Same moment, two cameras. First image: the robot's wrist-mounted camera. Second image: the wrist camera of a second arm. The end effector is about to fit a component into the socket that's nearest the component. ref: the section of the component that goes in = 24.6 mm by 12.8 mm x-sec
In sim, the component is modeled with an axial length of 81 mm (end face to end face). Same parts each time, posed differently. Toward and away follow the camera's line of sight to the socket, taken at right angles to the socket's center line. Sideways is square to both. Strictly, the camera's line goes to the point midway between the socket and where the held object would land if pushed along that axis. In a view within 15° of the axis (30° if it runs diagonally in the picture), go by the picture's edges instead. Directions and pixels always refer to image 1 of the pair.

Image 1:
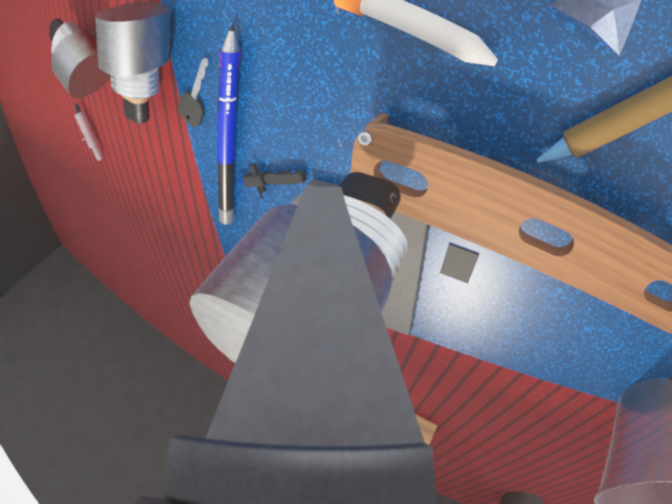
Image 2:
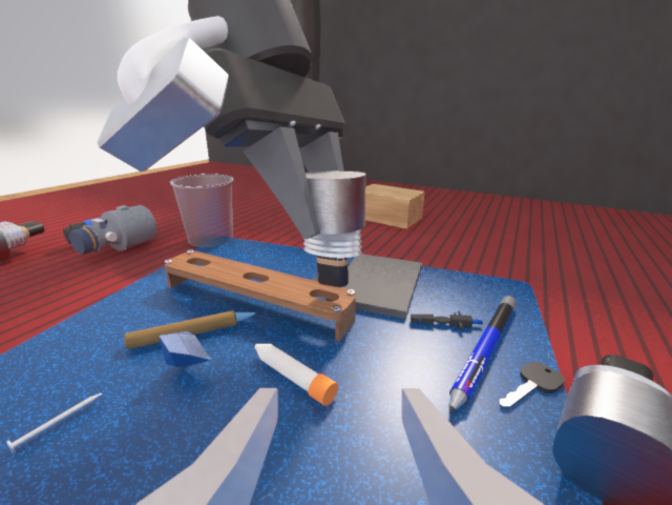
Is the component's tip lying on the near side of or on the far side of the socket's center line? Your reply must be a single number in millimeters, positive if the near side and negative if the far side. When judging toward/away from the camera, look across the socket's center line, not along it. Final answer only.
-3.8
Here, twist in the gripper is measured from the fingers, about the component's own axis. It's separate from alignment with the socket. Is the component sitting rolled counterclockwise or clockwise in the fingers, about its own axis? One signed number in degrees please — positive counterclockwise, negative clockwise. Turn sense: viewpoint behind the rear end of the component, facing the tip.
-0.5
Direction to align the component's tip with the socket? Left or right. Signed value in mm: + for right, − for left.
6.1
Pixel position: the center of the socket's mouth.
(400, 179)

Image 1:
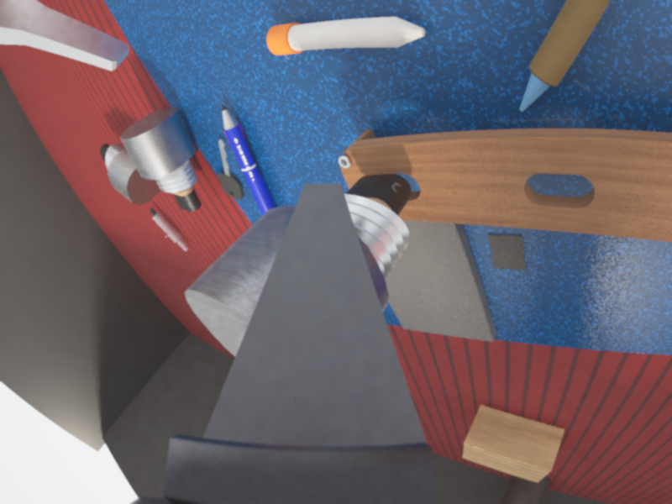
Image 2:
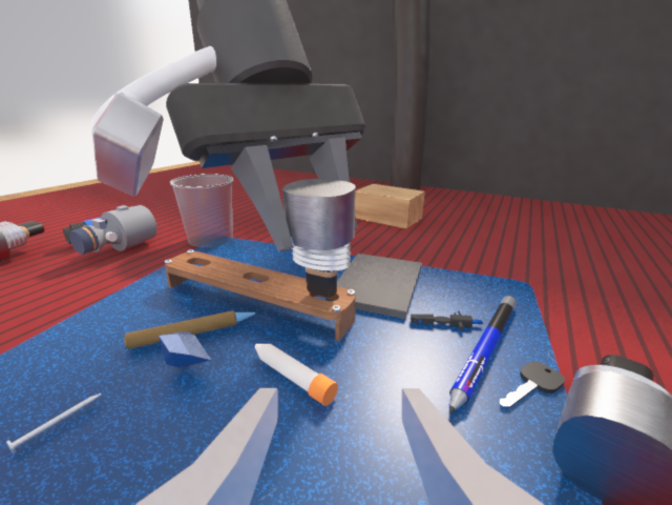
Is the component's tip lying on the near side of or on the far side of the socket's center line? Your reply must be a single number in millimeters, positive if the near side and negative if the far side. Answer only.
2.4
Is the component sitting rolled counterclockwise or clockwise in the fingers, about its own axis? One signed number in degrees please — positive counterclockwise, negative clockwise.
26.6
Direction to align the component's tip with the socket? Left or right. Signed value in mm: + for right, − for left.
2.3
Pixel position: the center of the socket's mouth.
(392, 187)
